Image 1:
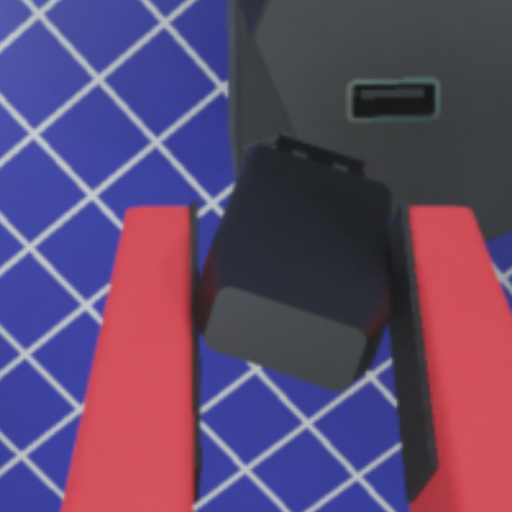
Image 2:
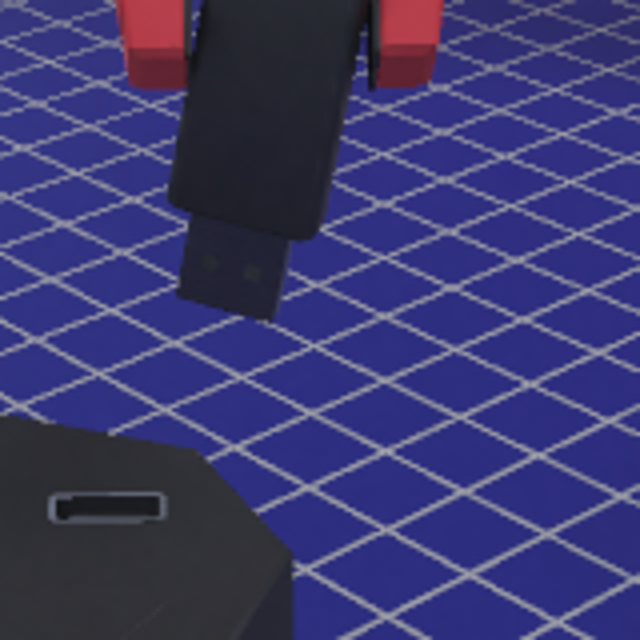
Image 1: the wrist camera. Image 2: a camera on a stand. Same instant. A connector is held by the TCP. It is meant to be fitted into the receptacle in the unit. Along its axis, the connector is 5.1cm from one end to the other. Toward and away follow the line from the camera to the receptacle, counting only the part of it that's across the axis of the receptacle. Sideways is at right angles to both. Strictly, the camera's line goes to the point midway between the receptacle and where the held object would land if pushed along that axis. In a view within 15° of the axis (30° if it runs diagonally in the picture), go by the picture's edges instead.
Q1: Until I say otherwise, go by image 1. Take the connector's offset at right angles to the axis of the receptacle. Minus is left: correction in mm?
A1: 13 mm

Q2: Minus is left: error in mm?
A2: -13 mm

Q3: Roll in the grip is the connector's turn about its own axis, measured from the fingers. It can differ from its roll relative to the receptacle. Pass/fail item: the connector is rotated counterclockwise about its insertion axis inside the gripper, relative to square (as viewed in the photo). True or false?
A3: False

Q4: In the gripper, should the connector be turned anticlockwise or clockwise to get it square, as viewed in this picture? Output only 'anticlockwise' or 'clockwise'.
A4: anticlockwise

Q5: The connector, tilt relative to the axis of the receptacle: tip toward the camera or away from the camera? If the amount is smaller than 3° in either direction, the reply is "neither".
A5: Away

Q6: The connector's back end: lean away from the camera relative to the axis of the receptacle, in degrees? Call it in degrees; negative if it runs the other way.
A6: -5

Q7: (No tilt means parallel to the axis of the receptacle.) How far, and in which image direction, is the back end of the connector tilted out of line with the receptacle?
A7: 9° to the left

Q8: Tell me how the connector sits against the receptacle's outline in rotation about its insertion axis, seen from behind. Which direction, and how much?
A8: Clockwise, 17 degrees

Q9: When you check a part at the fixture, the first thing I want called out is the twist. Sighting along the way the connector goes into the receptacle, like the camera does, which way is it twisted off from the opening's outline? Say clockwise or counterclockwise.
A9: clockwise
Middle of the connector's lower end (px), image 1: (317, 163)
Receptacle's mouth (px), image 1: (393, 100)
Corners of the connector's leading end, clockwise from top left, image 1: (278, 133), (366, 161), (356, 192), (268, 164)
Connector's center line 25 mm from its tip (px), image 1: (303, 233)
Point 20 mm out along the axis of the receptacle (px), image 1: (420, 140)
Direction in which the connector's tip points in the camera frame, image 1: [0.18, -0.28, 0.94]
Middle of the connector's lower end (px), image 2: (227, 303)
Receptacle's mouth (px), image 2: (107, 507)
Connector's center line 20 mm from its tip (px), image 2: (257, 150)
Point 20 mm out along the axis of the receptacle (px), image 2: (104, 358)
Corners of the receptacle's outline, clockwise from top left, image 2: (55, 497), (159, 495), (160, 517), (55, 519)
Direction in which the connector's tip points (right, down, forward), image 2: [-0.16, 0.94, 0.31]
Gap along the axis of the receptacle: 27 mm
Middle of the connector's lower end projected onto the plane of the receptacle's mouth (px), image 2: (229, 502)
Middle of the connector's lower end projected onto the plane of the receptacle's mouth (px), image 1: (296, 106)

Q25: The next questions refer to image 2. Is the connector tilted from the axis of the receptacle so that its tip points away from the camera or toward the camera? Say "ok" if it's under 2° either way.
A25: ok
